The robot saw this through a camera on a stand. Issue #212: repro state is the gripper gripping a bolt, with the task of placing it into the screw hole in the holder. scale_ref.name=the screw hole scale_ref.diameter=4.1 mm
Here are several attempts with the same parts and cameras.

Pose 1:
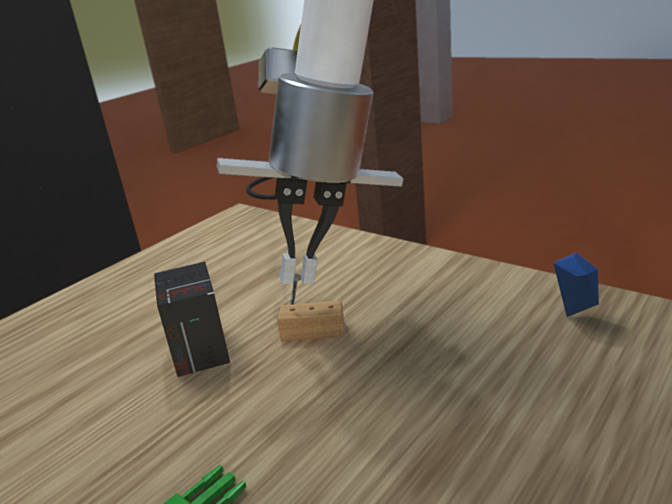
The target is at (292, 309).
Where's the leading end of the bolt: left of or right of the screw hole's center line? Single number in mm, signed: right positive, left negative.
+0.4

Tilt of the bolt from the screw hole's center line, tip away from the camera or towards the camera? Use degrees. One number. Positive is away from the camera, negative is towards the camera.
-1

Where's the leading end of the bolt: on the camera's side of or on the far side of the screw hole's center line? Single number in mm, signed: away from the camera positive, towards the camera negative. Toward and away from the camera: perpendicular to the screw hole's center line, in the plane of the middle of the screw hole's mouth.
-2.5

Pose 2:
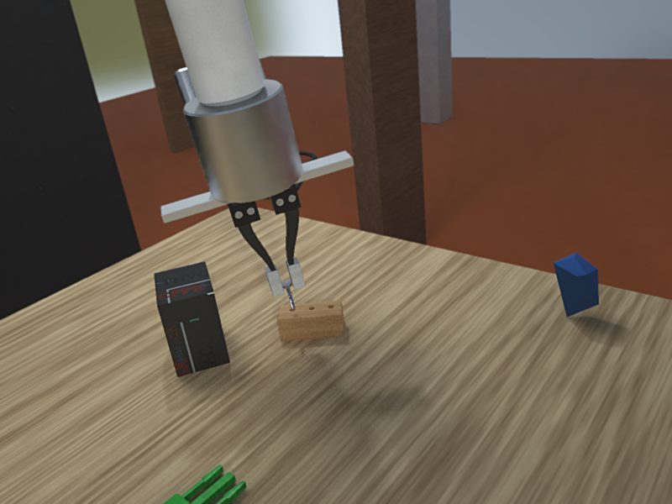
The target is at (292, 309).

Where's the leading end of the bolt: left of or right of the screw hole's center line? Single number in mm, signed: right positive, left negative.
+1.1

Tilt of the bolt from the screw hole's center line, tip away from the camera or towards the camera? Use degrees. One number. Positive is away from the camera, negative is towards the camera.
+9

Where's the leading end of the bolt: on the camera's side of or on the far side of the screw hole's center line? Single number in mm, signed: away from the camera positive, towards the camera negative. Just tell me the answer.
-5.6

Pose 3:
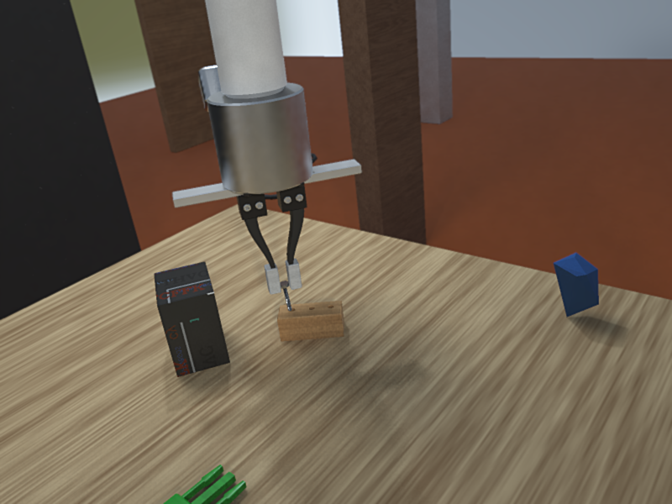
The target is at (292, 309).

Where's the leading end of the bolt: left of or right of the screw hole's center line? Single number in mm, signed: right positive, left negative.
-1.7

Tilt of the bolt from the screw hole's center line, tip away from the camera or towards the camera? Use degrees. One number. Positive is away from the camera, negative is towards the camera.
0

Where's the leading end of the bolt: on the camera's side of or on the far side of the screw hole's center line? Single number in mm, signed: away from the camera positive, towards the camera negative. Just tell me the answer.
-0.4

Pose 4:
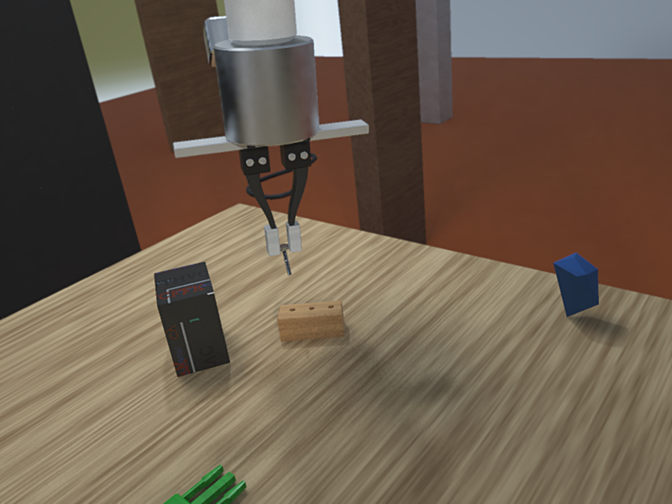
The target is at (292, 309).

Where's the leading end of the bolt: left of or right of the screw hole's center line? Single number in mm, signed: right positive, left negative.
+2.2

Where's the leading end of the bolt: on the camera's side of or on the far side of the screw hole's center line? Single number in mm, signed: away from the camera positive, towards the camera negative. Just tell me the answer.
+0.4

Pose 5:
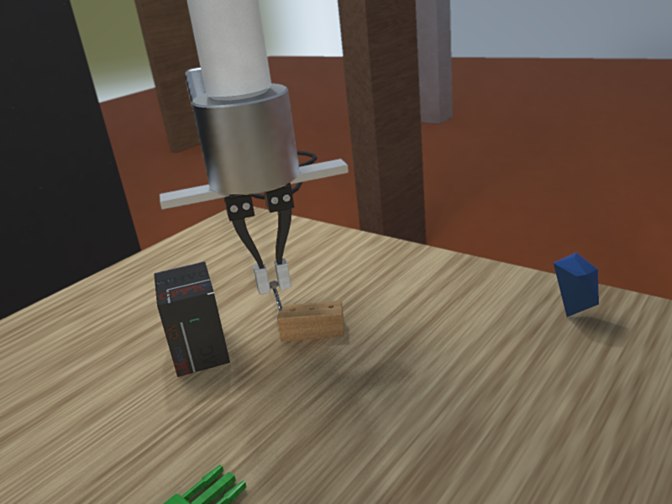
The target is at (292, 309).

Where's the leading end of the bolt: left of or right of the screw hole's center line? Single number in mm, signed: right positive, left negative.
-8.3

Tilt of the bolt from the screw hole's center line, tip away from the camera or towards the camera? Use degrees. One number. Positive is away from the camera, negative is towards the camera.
+1

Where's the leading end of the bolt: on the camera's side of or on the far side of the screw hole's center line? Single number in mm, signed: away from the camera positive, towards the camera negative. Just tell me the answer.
+2.5

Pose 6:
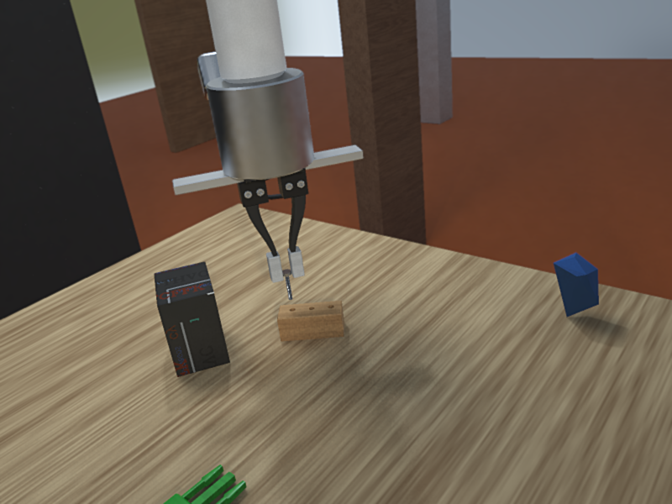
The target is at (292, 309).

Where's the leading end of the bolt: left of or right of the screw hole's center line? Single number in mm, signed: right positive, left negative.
0.0

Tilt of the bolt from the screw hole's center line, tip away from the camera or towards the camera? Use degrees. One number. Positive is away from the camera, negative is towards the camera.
0

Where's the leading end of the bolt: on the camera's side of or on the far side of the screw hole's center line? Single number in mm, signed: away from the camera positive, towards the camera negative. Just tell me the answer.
0.0

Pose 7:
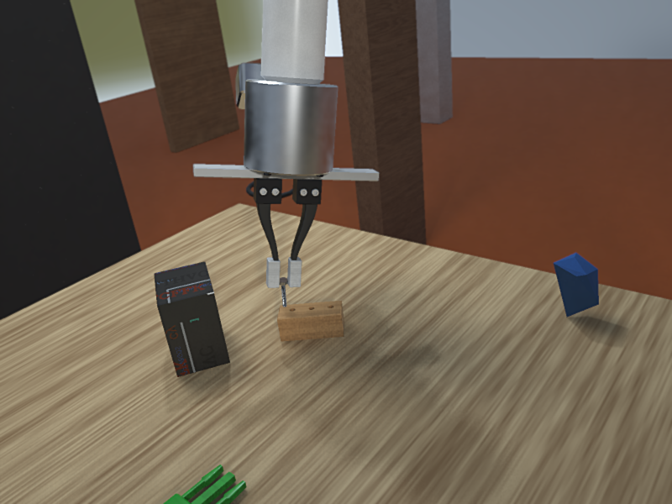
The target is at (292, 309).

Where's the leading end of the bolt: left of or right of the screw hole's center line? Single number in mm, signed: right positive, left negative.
-5.1

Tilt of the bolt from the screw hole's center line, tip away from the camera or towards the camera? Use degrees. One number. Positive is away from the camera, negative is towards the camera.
+6

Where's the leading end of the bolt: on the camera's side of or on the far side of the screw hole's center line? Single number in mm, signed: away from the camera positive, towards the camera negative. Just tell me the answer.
-0.7

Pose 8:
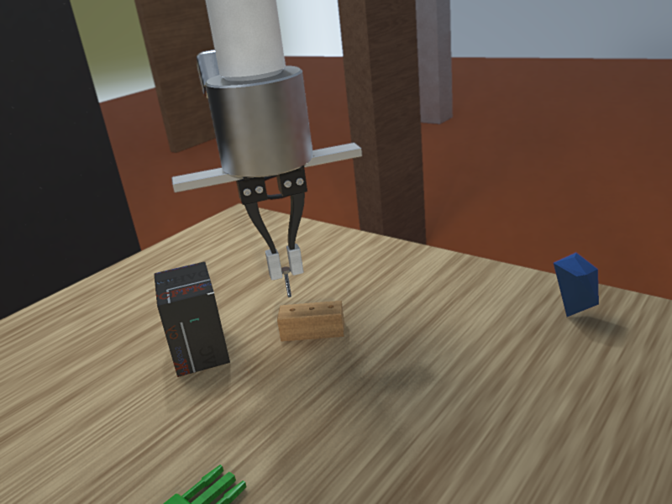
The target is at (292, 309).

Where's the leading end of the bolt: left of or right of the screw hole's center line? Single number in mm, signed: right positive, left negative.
-0.4

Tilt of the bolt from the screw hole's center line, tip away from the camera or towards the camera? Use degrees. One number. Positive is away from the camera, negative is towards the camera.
0

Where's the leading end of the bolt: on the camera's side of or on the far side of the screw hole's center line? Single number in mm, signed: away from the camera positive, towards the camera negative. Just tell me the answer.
+2.1
